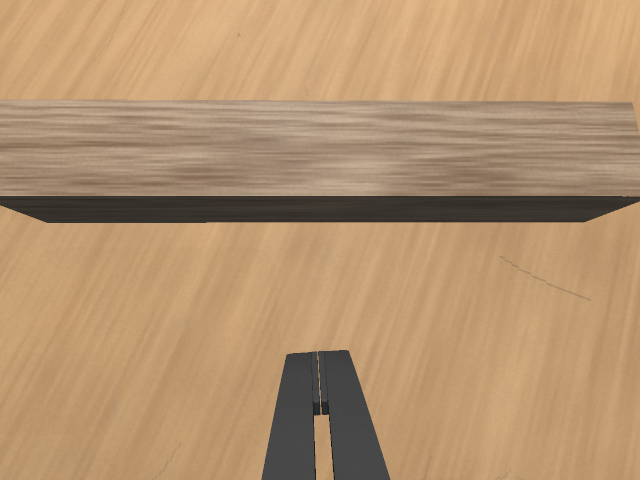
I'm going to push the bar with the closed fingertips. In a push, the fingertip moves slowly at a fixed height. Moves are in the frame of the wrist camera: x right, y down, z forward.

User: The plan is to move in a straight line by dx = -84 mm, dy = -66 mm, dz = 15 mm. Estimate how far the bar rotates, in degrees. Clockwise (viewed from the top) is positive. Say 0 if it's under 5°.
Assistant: 15
